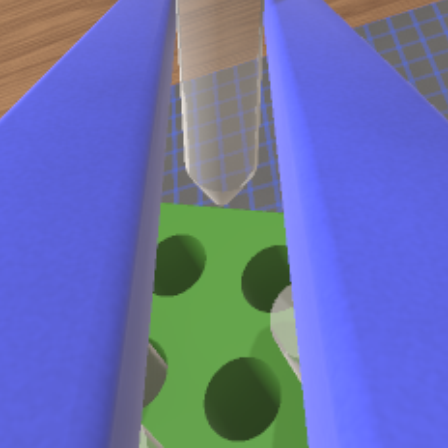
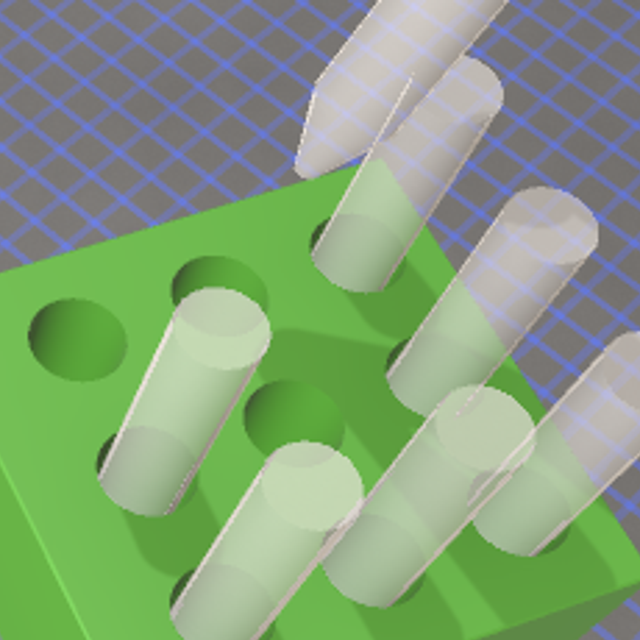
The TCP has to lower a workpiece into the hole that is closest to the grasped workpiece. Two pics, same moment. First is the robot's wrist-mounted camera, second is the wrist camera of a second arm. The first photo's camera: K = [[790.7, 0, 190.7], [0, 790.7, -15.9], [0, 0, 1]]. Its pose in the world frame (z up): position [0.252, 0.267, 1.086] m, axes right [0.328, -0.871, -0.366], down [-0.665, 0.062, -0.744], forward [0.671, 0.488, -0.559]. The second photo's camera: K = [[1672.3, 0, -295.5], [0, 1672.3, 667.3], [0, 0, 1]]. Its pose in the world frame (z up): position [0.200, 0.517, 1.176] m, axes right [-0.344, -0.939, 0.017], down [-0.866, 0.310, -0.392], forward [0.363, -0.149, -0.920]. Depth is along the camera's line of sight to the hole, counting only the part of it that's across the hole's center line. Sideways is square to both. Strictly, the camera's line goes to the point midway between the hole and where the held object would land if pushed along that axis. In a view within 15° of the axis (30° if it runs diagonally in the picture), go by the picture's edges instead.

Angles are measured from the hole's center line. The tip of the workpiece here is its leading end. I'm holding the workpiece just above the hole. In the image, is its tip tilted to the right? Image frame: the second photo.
No

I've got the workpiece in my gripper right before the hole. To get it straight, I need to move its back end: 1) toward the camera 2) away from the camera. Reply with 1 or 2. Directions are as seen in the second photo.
1

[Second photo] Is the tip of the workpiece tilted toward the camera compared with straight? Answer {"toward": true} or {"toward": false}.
{"toward": true}

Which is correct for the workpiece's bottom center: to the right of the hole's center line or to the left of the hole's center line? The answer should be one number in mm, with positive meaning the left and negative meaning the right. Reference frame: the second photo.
-3.3
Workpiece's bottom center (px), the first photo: [221, 198]
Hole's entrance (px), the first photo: [275, 277]
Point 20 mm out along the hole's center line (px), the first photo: [250, 233]
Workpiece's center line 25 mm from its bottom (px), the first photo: [220, 128]
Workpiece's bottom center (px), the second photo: [304, 171]
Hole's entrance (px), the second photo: [219, 295]
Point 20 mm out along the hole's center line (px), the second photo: [252, 230]
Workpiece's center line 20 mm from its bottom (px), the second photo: [378, 79]
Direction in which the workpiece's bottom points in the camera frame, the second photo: [-0.32, 0.51, 0.80]
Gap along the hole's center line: 39.9 mm
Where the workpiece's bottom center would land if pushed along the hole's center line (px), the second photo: [232, 308]
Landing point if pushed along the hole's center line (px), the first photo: [275, 291]

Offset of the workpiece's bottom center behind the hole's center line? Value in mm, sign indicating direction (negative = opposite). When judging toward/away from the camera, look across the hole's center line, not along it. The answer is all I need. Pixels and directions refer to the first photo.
-3.3

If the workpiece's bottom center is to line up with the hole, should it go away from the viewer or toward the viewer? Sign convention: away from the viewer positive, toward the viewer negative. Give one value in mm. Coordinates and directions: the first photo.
3.3

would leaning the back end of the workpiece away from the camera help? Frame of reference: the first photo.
yes

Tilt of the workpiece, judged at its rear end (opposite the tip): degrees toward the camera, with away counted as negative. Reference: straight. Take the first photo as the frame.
12°
